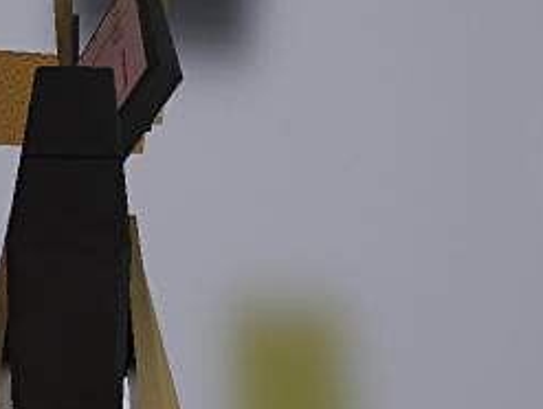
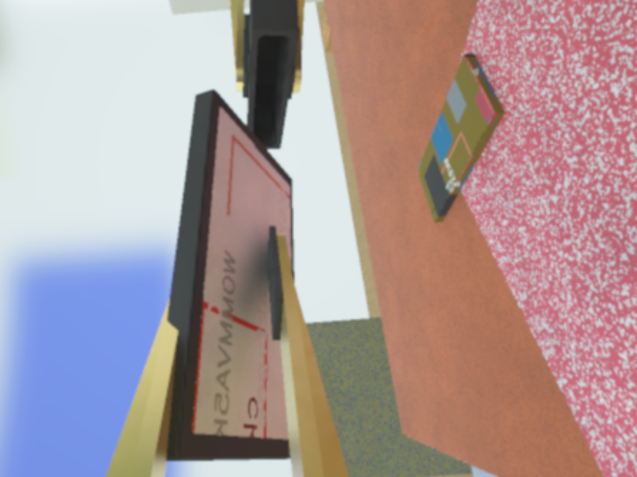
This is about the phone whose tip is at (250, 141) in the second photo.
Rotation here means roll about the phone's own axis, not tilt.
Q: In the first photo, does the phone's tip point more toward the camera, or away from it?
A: Toward
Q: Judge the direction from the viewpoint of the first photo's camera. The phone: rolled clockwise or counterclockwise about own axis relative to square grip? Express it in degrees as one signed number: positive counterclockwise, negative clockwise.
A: -29
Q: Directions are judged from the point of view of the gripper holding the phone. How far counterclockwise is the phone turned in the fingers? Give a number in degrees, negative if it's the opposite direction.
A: +29
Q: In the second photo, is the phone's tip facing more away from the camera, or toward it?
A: Away
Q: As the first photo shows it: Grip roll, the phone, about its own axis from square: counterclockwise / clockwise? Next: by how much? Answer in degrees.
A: 29 deg clockwise
